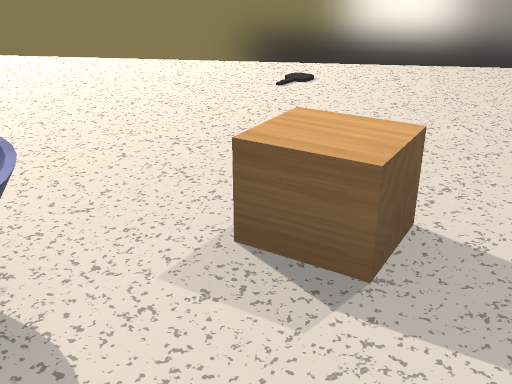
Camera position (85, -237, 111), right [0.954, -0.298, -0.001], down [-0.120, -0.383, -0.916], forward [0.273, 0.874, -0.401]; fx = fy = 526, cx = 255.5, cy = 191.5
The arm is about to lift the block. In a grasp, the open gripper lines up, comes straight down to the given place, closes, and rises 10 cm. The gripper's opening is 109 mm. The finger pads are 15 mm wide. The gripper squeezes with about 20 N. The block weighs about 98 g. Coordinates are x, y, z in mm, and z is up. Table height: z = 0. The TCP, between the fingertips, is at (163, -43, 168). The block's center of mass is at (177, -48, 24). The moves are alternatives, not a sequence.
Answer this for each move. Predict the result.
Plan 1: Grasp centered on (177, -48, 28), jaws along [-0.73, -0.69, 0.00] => It's held firmly, and lifts cleanly.
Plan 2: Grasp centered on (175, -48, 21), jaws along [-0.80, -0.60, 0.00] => It's held firmly, and lifts cleanly.
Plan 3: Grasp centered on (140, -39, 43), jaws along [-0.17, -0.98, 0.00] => A finger catches its edge, and pushes it aside.
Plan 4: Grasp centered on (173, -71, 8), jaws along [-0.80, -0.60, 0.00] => It's held firmly, and lifts cleanly.
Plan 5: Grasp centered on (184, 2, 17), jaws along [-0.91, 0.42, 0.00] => The fingers miss it, and close on air.
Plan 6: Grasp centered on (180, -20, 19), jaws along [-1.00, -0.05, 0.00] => It slips out as the fingers close.
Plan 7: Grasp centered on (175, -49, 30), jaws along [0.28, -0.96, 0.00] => It's held firmly, and lifts cleanly.
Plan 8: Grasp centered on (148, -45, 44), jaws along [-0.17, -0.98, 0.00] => It slips out as the fingers close.
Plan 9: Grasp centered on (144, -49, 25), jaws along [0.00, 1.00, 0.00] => It slips out as the fingers close.
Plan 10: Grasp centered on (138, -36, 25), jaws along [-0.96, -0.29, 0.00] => A finger hits the block on the way in.
